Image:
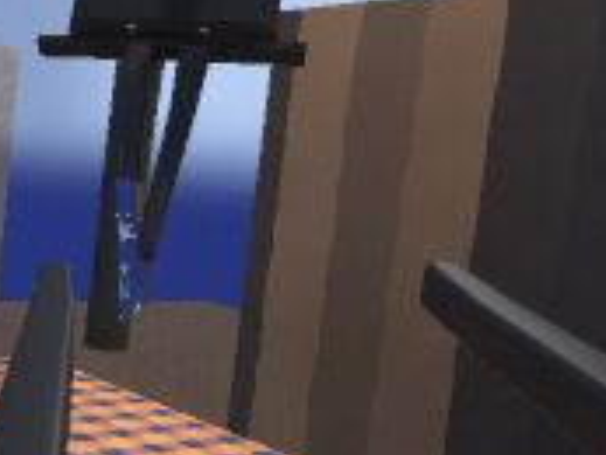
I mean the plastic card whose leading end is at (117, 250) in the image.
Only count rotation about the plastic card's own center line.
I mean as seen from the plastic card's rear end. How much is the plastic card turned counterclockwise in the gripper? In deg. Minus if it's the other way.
-7
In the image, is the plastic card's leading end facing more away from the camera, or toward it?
Toward
